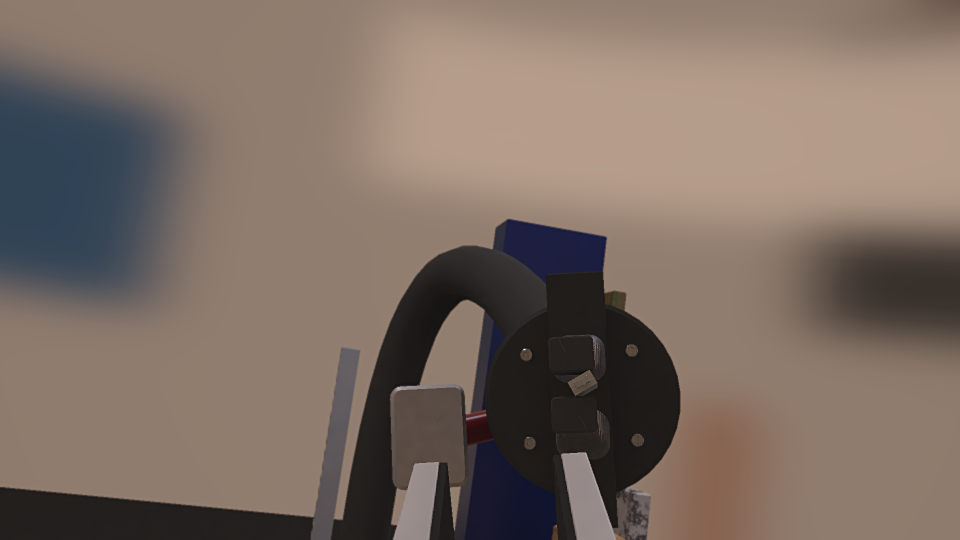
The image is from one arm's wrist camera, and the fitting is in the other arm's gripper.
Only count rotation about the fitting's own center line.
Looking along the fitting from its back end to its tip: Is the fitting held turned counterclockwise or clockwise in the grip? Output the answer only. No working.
clockwise
